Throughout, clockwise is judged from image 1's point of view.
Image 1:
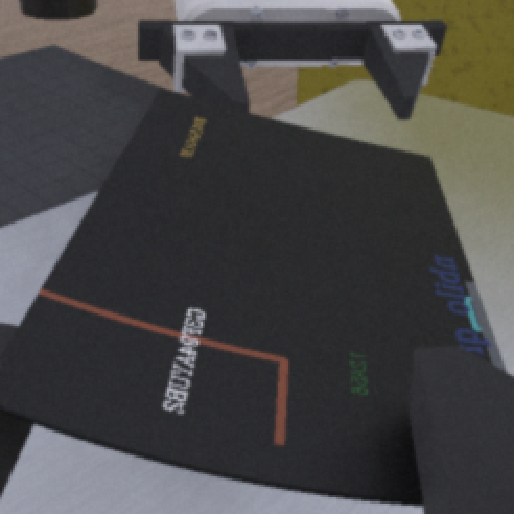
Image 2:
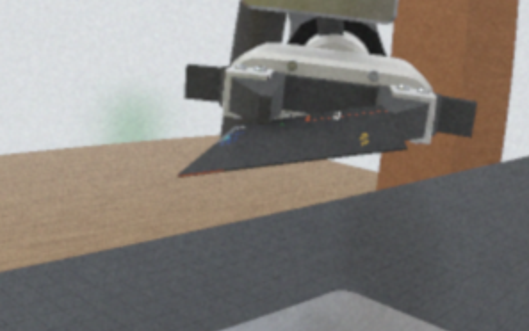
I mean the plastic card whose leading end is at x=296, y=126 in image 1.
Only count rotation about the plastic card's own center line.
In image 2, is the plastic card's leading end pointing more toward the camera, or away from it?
Toward
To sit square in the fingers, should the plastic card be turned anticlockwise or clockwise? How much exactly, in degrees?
Anticlockwise, 15°
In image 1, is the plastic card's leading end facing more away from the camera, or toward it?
Away
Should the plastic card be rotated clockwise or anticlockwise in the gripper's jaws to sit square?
Anticlockwise
